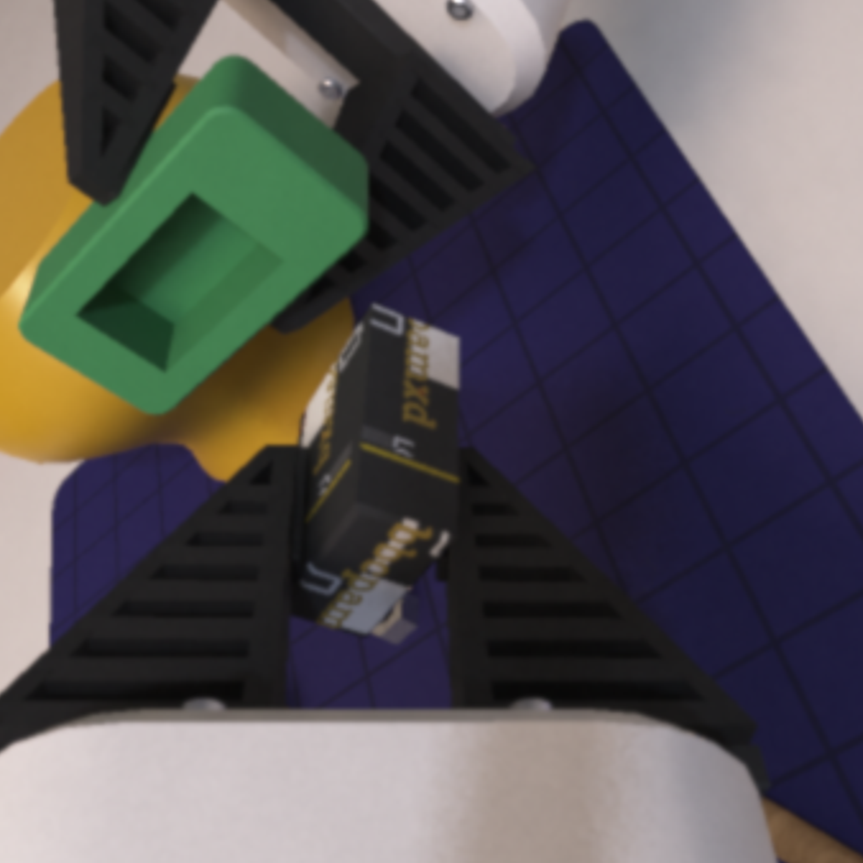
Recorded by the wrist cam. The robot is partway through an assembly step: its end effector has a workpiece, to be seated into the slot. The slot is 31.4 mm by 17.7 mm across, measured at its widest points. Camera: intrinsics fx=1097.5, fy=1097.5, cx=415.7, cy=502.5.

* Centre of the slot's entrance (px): [177, 288]
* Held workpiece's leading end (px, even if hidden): [376, 375]
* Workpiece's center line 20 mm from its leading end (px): [370, 465]
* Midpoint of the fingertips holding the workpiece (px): [370, 458]
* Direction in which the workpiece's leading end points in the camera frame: [0.03, -0.77, 0.64]
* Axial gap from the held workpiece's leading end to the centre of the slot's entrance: 3.8 mm
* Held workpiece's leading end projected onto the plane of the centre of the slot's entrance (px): [376, 360]
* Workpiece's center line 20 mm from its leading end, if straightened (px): [377, 461]
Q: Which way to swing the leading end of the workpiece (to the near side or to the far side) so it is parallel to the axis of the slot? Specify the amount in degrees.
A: Far side, 3.2°
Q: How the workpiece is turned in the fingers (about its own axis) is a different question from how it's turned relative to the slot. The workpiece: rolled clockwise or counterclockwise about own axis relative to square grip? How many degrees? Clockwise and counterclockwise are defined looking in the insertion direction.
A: Clockwise, 25.1°
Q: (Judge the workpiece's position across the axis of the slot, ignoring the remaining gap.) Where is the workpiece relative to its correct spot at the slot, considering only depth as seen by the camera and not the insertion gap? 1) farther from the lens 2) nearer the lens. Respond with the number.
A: 1
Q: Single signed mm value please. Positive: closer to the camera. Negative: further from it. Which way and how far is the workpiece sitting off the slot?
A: -10.4
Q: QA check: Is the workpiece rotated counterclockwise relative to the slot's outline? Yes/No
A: Yes
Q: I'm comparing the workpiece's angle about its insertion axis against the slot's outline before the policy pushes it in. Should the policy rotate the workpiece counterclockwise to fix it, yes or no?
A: No.
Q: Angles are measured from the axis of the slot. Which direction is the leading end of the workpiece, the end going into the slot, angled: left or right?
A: right
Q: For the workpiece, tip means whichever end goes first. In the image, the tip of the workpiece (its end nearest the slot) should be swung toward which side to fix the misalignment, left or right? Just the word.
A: left
